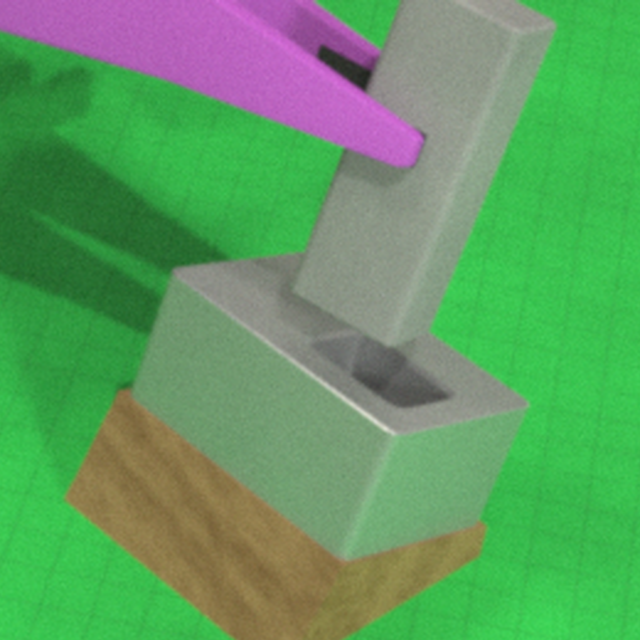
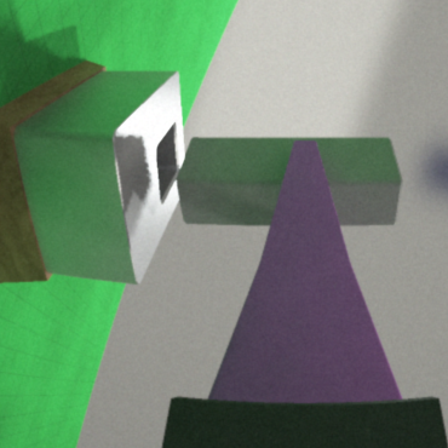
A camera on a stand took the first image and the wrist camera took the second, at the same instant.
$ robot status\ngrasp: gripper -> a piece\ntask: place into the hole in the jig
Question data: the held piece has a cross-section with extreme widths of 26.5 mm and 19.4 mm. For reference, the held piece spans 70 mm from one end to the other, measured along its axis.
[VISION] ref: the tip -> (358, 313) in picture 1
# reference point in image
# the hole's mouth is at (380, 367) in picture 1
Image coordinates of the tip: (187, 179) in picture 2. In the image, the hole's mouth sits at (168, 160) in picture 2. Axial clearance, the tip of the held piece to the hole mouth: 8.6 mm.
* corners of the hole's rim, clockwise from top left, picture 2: (176, 121), (179, 170), (161, 204), (155, 149)
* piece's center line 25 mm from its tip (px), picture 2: (259, 180)
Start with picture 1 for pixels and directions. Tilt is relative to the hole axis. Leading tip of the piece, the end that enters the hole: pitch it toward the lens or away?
Away
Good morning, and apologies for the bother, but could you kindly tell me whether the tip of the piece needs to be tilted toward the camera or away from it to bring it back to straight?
Away
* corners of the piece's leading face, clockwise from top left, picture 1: (290, 292), (330, 279), (425, 333), (387, 348)
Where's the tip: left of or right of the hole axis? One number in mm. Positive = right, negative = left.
-9
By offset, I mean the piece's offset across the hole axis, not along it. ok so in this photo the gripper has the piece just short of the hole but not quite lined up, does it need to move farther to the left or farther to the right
farther to the right
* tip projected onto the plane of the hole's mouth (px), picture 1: (344, 348)
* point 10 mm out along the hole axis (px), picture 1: (397, 326)
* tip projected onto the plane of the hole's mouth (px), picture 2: (163, 178)
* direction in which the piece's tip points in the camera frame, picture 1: [-0.32, 0.81, 0.50]
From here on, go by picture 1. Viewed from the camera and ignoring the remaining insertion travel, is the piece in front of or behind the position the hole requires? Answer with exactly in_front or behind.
behind
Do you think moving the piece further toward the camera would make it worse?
No
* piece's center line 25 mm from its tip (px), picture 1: (401, 205)
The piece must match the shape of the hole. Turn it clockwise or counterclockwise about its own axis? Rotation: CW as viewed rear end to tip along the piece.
clockwise
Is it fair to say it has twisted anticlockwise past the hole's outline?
Yes
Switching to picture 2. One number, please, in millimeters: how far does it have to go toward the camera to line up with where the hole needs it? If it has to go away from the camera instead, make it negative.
-6 mm
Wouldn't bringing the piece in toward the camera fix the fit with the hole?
No
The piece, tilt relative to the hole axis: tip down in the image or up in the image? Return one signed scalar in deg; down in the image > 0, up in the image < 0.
1
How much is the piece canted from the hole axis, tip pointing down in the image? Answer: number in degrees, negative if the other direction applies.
1
